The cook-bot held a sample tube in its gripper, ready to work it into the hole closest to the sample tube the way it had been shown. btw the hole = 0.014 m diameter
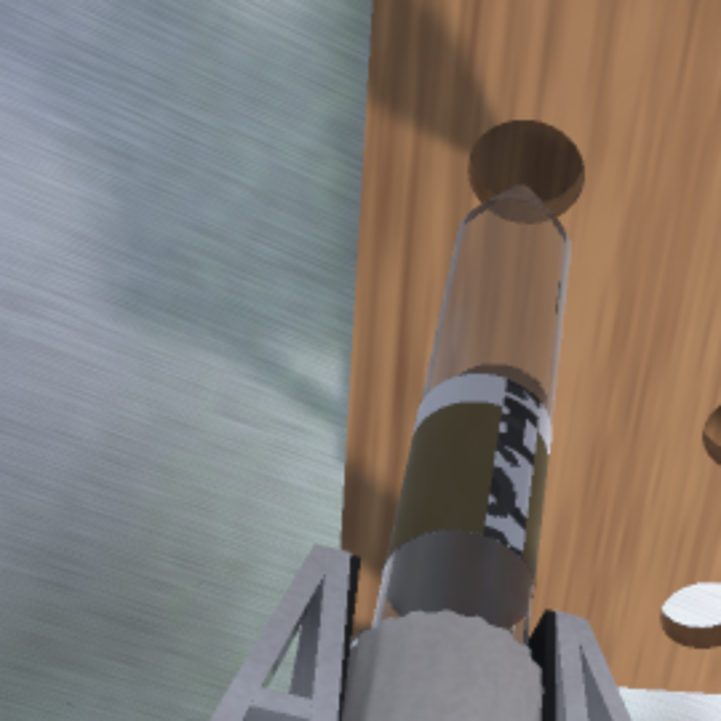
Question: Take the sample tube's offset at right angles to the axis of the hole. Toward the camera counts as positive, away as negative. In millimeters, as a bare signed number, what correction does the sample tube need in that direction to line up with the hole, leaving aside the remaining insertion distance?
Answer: 1
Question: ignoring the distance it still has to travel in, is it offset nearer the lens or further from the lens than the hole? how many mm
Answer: further from the lens, 1 mm
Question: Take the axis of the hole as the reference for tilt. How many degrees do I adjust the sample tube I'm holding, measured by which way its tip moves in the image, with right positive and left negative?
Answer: -3.8°
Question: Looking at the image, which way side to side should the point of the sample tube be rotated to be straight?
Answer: Left
